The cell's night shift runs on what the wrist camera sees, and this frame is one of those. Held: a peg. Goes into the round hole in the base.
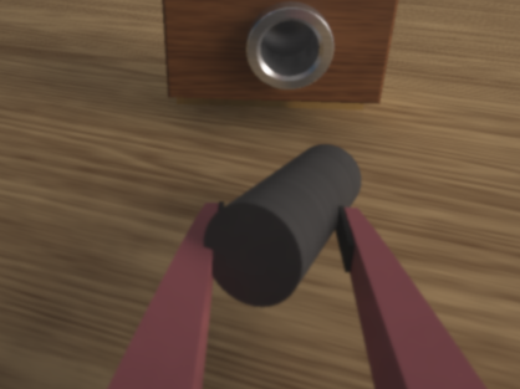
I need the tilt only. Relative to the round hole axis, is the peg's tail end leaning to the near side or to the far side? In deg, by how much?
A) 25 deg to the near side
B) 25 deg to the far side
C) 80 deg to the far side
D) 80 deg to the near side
A
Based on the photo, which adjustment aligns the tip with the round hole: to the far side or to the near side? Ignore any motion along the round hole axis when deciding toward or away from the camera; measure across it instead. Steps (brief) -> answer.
Tip at [326, 177], round hole at [290, 50]
Gap along the axis ≈ 44.2 mm
Pushed straight in, it lands at [312, 114]
Its miss has a component of 66.9 px to the far side
Scale that way ≈ 2.23 px/mm
Offset = 66.9 / 2.23 = 30.0 mm
Answer: Near side
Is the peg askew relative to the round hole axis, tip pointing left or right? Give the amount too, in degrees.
18 deg right
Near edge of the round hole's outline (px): [284, 22]
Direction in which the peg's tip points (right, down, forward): [0.42, -0.12, 0.90]
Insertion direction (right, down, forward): [0.03, -0.46, 0.89]
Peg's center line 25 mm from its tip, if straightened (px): [338, 230]
